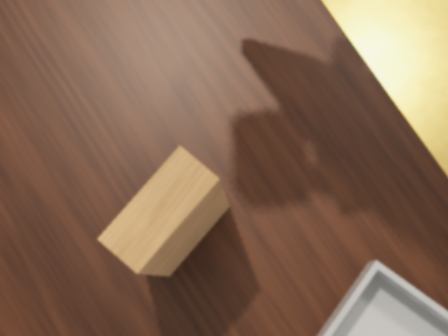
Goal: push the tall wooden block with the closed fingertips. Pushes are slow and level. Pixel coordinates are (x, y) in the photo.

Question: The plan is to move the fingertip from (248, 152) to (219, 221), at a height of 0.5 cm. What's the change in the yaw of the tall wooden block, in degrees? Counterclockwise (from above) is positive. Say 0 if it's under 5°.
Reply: -19
